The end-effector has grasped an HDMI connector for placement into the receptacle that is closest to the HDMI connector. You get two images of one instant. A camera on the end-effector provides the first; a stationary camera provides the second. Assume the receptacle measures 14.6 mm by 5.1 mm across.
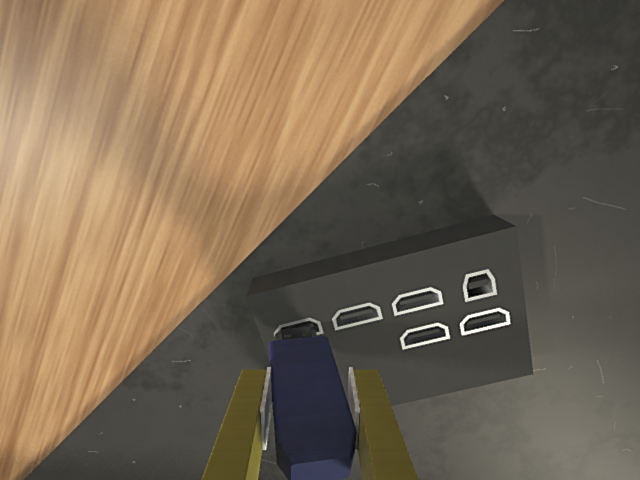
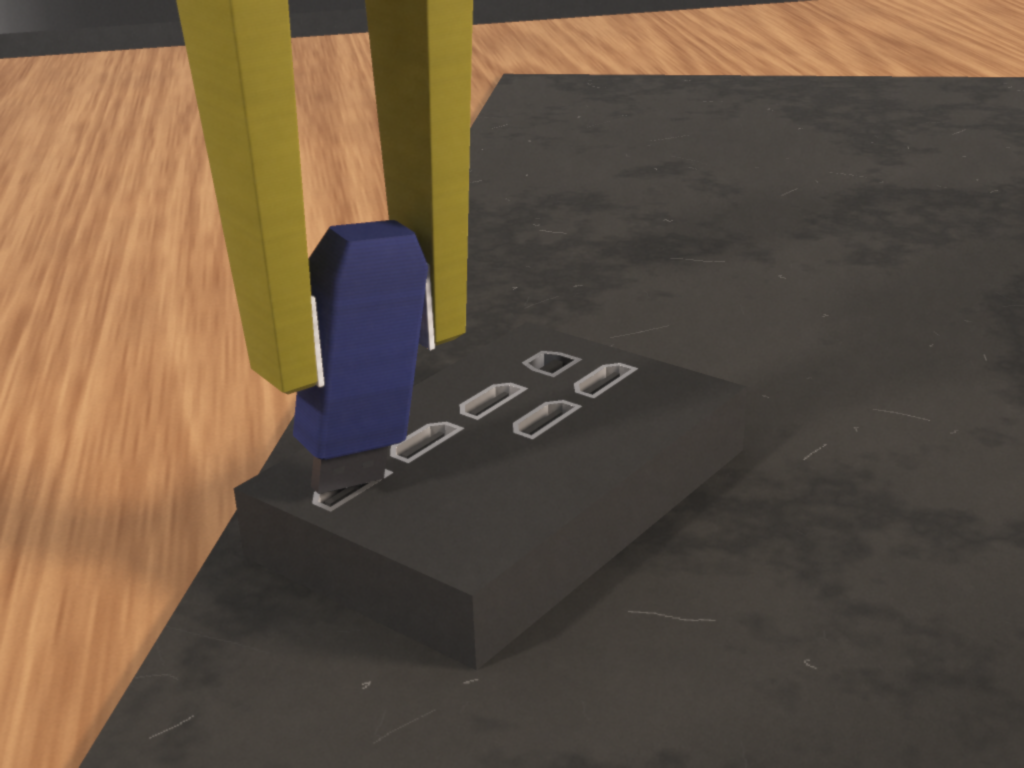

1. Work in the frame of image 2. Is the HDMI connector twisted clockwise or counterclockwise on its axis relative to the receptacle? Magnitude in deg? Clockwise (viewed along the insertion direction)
clockwise, 16 degrees
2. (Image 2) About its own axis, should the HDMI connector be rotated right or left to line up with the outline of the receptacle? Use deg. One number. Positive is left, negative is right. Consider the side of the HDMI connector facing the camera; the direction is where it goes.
-16
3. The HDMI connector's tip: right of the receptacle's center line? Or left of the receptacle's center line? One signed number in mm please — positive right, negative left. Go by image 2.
-0.5
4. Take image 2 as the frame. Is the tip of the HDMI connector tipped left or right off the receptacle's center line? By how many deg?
left, 10 degrees
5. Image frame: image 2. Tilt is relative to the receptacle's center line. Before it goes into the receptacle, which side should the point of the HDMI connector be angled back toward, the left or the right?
It should be angled back toward the right.
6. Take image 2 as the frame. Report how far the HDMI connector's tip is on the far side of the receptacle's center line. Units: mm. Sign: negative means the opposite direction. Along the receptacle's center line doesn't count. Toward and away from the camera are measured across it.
-0.5
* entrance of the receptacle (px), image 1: (297, 330)
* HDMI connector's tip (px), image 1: (295, 332)
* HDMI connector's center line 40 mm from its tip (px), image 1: (314, 433)
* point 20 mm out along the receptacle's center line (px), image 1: (295, 366)
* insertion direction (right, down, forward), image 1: [0.00, -0.31, 0.95]
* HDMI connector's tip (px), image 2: (345, 481)
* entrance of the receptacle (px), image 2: (348, 485)
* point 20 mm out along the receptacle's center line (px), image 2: (338, 390)
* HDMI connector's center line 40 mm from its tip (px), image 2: (366, 282)
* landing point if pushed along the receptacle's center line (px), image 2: (345, 487)
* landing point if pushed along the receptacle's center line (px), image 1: (295, 330)
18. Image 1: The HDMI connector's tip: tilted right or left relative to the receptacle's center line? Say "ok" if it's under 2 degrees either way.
left
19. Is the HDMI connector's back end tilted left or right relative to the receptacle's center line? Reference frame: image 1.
right
